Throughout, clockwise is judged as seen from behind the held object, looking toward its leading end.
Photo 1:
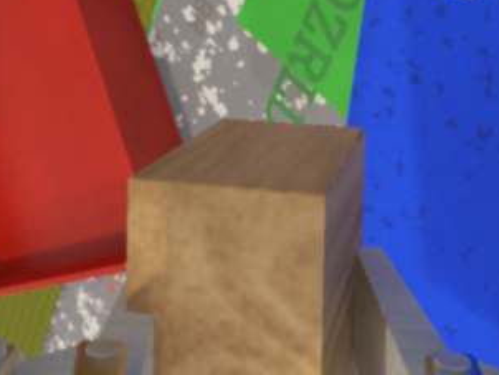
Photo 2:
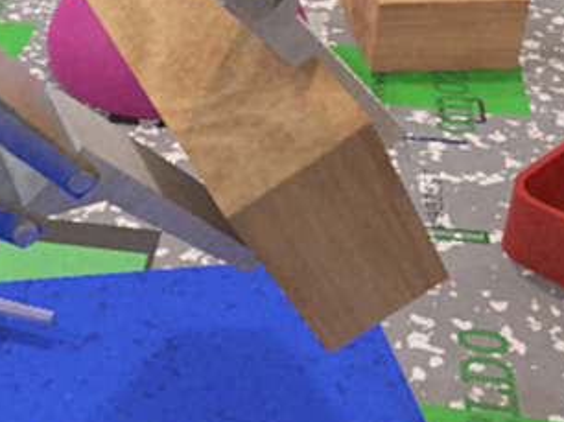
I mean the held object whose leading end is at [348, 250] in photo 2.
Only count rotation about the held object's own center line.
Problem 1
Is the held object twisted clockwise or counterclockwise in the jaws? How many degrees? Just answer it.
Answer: counterclockwise, 14°
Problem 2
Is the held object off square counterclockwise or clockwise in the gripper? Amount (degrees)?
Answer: counterclockwise, 14°
